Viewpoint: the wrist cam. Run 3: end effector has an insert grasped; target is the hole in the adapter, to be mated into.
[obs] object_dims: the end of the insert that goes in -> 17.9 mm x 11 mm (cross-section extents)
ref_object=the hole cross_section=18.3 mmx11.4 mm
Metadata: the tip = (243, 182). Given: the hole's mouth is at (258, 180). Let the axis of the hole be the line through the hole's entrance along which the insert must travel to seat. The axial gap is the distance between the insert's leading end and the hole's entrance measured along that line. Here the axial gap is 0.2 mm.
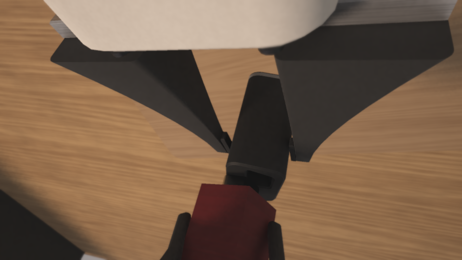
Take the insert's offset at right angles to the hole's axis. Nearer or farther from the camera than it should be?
farther
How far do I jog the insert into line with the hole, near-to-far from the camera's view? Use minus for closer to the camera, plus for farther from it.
-6 mm
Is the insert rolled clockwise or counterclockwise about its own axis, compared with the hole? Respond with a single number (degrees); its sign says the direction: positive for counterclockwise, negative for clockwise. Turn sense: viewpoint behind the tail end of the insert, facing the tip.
+29
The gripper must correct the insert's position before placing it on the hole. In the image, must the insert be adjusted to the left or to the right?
To the right
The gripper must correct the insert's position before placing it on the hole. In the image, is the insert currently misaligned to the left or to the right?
To the left
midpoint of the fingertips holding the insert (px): (229, 221)
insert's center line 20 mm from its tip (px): (233, 227)
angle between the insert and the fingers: 33°
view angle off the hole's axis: 70°
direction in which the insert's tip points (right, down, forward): [0.23, -0.85, 0.48]
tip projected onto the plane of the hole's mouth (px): (243, 181)
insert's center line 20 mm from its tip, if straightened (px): (233, 227)
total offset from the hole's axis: 9 mm
